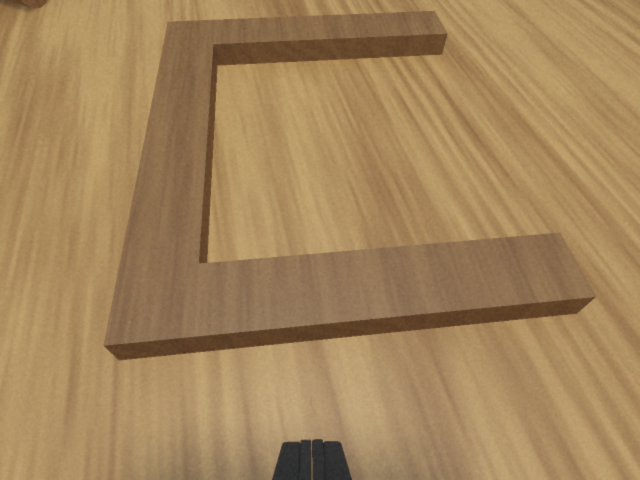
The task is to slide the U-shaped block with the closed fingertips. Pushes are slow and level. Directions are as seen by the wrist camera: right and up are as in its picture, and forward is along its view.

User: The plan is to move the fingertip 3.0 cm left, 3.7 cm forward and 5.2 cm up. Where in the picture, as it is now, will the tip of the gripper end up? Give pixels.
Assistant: (218, 227)

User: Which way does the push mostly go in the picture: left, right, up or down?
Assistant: up

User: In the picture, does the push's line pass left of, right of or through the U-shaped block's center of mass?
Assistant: Left of it

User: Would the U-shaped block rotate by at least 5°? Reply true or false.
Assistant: true
